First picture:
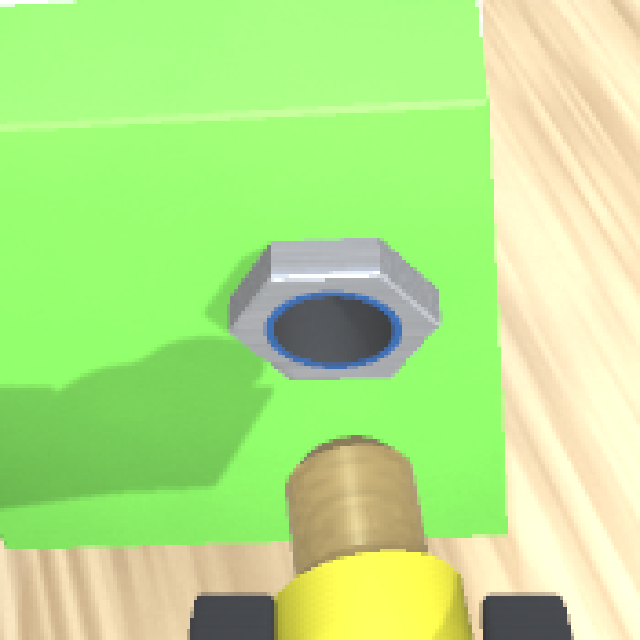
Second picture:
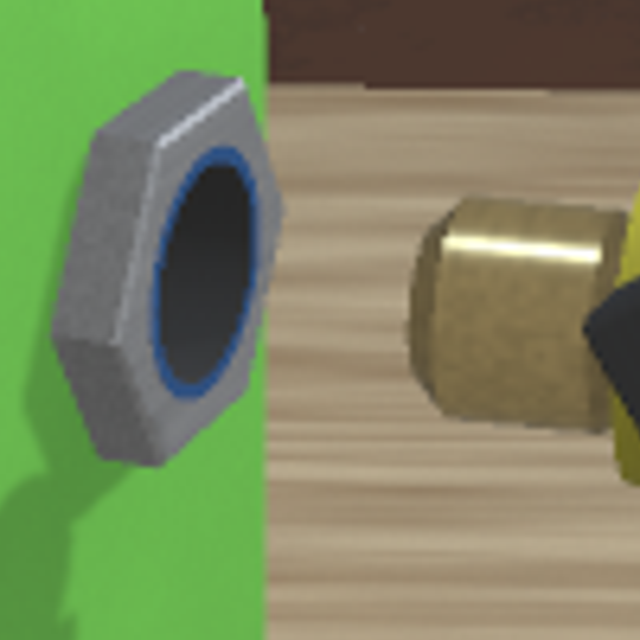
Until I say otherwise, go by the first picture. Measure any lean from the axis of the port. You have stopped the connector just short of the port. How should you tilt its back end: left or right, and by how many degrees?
Left, 8°
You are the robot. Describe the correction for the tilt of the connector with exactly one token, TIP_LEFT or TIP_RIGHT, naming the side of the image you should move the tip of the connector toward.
TIP_RIGHT
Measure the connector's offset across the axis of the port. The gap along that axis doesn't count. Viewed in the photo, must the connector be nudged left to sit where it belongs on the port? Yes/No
Yes
